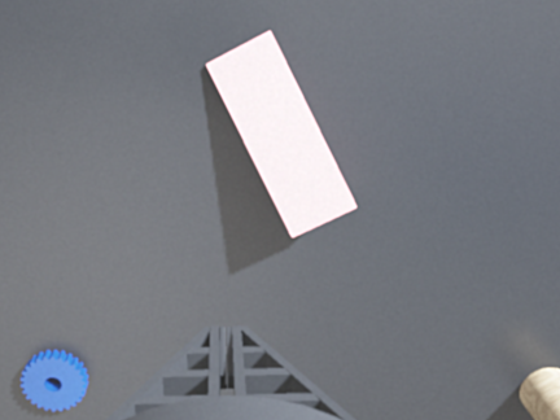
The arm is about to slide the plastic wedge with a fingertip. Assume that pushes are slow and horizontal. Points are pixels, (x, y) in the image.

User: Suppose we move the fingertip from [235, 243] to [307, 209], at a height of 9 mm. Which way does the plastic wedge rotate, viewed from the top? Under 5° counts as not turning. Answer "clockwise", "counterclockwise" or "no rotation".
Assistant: counterclockwise
